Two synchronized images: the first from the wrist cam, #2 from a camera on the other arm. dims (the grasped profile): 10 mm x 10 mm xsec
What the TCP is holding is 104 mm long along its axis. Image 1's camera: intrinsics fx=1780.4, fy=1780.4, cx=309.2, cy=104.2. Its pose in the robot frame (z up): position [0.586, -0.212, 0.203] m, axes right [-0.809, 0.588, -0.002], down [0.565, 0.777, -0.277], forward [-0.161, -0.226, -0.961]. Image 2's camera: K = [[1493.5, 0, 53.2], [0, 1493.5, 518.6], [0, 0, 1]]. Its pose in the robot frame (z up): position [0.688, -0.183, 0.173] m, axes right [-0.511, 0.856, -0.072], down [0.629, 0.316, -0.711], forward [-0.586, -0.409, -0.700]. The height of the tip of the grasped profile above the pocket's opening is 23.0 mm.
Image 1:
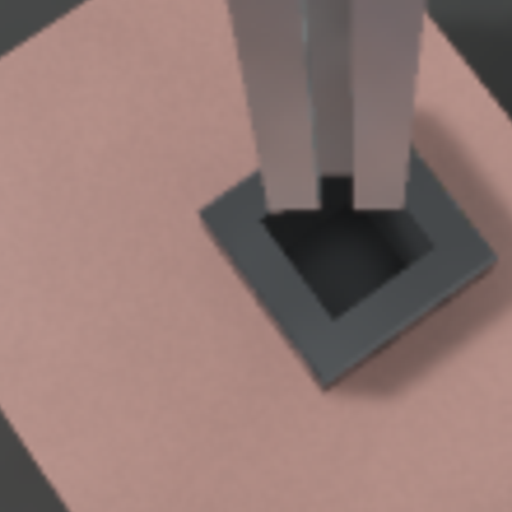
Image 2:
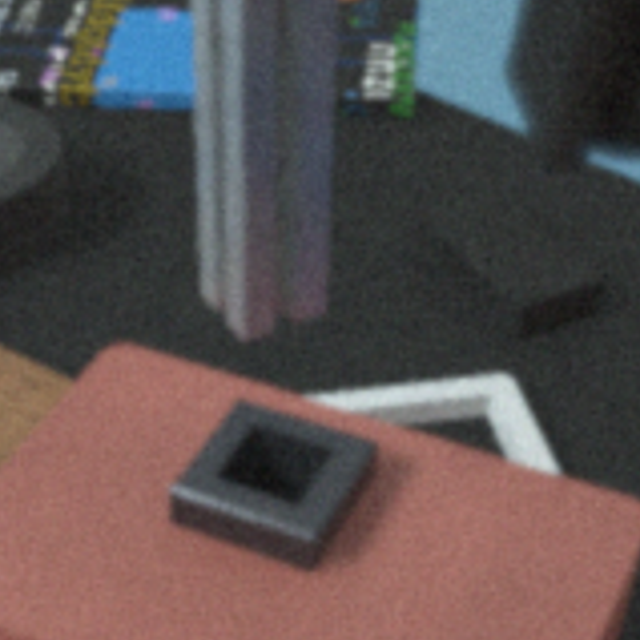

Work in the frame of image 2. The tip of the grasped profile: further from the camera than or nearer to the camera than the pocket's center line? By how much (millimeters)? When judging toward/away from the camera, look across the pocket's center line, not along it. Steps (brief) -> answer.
Image 2: tip at (262,303), pocket at (274,463)
Image 1: tip at (335,145), pocket at (347,233)
Let g be the gap along the axis, d the offset away from image 2's camera, and s the offset to the right in image 2
s ≈ -2.1 mm
In image 2 it looks 17.6 mm out along the axis: 0.74 g + 0.68 d + 0.01 s = 17.6
In image 1 it looks 6.5 mm out along the axis: 0.21 g + 0.89 d - 0.41 s = 6.5
Solving: g = 23.0 mm, d = 0.9 mm
So: further, 0.9 mm
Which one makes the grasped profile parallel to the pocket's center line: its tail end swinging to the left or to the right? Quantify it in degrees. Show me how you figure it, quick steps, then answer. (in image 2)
Tip at (262,303)
30 mm back along its center line: (262,51)
If it were straight, that would be at (270,51)
The difference has a component of 7.9 px to the left
At about 10.45 px/mm, that's 7.9 / 10.45 = 0.8 mm
Its tail end leans asin(0.8 / 30) = 2° that way, so its tip points to the right
So: right, 2 degrees
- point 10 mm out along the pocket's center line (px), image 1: (349,208)
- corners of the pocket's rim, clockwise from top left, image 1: (259,220), (360,148), (436,247), (333,321)
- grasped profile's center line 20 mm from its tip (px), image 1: (332,63)
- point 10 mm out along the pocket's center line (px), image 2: (277,399)
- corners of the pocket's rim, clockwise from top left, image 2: (252,422), (336,449), (298,506), (213,477)
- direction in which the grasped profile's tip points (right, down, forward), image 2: [0.10, 0.71, 0.70]
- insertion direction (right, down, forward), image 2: [0.07, 0.71, 0.70]
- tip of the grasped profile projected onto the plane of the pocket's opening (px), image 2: (257,457)
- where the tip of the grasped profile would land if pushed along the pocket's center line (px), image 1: (332,212)
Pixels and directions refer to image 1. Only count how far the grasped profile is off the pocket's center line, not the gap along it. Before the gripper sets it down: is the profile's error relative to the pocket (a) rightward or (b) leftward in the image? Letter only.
b
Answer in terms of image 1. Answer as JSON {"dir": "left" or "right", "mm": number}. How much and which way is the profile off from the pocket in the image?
{"dir": "left", "mm": 1.3}
